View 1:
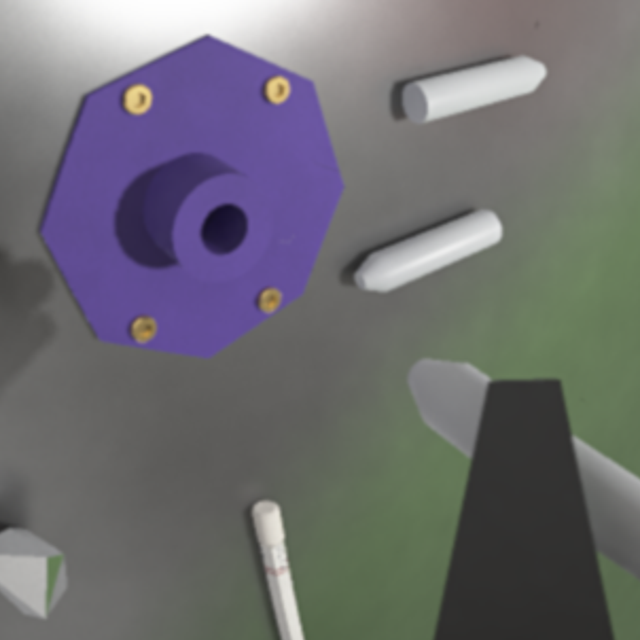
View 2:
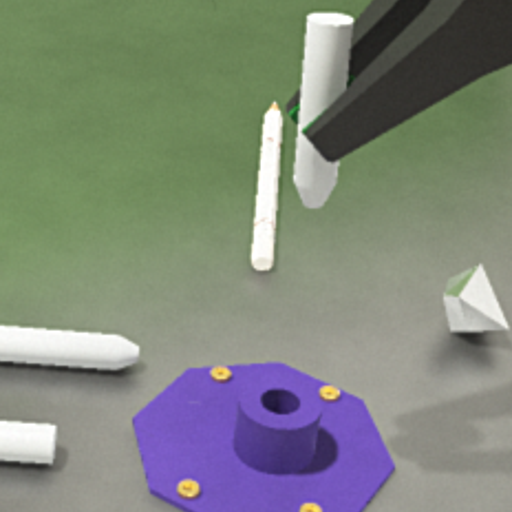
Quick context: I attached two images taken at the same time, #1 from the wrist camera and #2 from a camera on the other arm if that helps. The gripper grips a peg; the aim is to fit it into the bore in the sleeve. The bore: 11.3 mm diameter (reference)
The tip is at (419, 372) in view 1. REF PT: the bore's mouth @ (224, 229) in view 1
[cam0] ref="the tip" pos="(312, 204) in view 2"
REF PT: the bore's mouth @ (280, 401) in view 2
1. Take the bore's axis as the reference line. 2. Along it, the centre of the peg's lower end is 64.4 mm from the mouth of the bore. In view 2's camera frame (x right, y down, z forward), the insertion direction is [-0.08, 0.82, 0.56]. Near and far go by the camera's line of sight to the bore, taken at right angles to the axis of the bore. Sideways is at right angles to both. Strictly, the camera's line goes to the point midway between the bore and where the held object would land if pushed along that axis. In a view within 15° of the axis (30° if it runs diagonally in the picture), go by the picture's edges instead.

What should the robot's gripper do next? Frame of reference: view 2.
Tilt the peg's rear end 3° to the right and 7° nearer to the camera, pivoting on its tip. Shift the peg 0.7 mm to the left. Then push it straight in.
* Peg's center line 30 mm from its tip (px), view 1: (575, 486)
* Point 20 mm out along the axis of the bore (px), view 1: (271, 264)
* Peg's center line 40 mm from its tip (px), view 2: (327, 49)
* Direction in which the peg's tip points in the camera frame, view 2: [-0.05, 0.89, 0.46]
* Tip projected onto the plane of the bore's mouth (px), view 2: (282, 401)
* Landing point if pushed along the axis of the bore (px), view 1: (221, 230)
